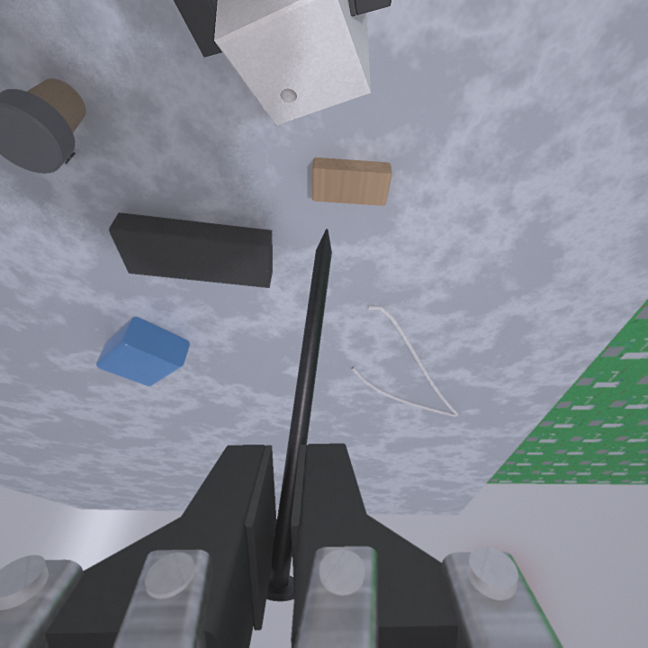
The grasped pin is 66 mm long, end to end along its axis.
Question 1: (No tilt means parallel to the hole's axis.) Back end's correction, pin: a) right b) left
a

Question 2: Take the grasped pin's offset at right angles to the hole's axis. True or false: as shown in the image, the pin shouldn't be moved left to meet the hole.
False

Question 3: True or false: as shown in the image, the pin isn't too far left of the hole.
True

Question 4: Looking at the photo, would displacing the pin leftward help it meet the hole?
Yes
